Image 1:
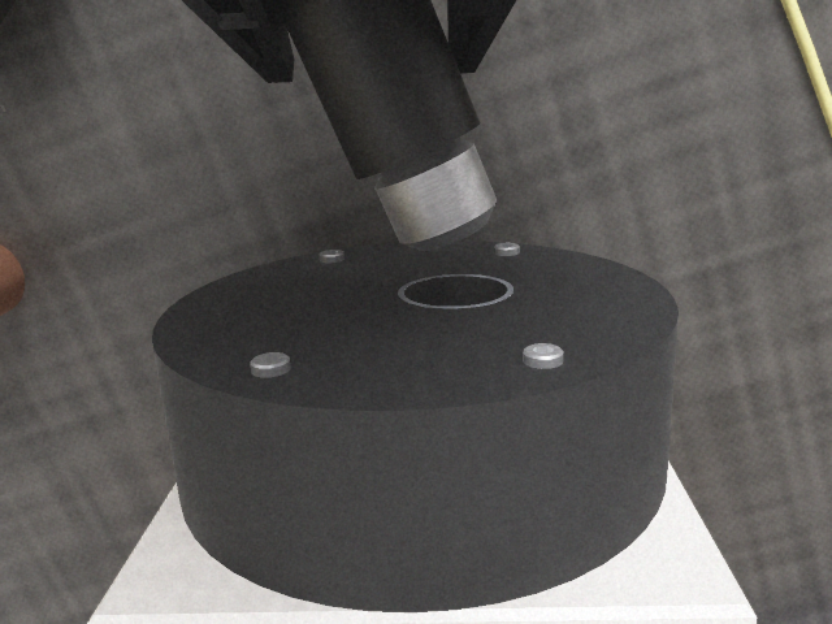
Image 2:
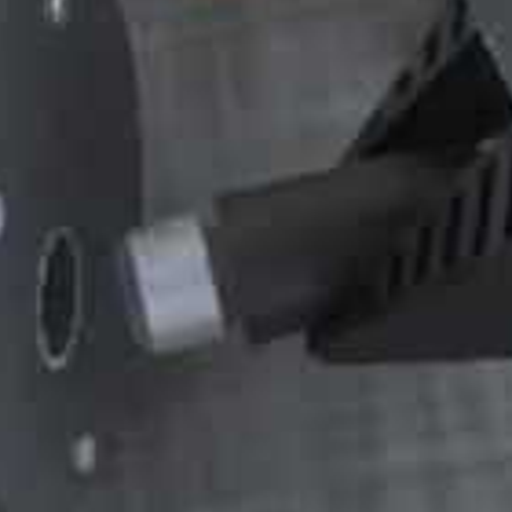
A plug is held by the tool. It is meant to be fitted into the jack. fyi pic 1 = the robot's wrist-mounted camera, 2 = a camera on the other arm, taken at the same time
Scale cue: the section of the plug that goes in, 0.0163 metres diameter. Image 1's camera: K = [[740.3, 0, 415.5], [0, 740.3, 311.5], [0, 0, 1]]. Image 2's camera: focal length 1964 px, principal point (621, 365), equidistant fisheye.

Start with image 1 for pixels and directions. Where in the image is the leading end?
(453, 234)

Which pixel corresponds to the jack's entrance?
(455, 290)

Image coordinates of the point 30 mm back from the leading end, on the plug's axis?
(373, 47)

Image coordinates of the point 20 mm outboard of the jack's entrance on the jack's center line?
(451, 164)

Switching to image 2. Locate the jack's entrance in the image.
(59, 297)

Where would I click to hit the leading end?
(125, 297)

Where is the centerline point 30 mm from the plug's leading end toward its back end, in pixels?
(348, 243)

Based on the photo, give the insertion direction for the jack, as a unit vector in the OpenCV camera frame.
[-1.00, -0.06, 0.02]

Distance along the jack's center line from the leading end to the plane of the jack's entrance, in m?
0.0093 m

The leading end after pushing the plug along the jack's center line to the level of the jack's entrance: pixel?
(58, 293)

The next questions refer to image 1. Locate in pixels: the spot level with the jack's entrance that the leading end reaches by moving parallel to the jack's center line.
(455, 292)

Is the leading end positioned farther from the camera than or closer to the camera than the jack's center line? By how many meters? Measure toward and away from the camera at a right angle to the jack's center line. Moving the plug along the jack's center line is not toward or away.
closer, 0.0009 m

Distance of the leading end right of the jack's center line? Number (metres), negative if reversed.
0.0000

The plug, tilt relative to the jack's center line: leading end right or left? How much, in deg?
right, 21°

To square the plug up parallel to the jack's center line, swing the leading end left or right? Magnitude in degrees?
left, 21°

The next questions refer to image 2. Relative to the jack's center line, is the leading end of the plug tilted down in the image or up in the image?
down

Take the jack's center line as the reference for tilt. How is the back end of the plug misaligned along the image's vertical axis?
Tilted up
